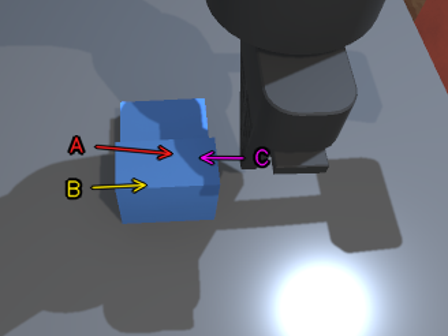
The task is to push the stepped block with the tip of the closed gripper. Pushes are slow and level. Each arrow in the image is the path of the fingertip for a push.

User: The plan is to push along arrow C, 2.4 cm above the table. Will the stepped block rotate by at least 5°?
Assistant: No
